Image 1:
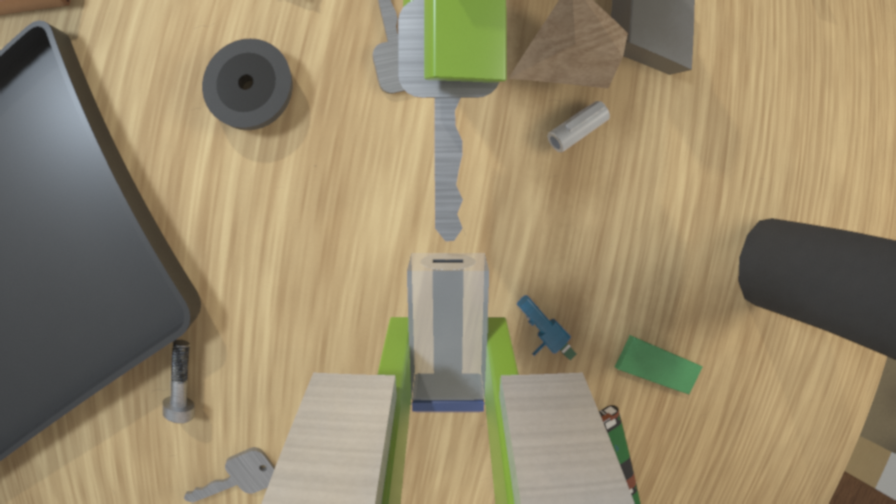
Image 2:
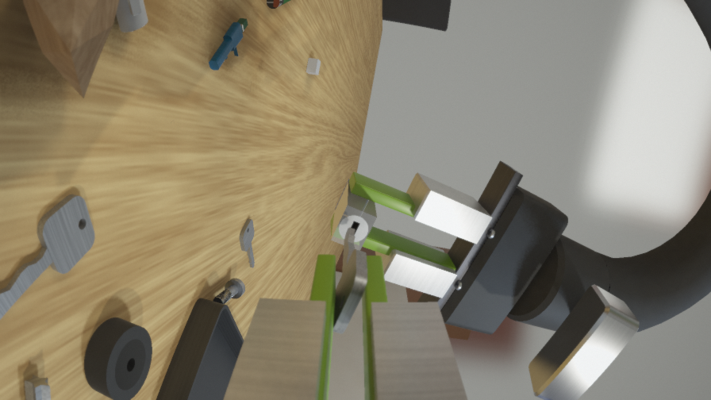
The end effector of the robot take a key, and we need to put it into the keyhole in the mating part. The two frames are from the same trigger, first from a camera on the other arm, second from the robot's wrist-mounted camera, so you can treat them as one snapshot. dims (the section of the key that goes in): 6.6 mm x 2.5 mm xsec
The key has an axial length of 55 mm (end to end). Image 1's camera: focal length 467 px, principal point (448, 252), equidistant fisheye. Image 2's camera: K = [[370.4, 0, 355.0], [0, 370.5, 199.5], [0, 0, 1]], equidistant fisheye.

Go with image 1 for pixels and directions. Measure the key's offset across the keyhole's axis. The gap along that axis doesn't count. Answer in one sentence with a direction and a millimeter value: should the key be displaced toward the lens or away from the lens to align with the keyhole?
It should be displaced 2 mm toward the lens.

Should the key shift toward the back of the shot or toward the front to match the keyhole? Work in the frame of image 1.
Toward the front
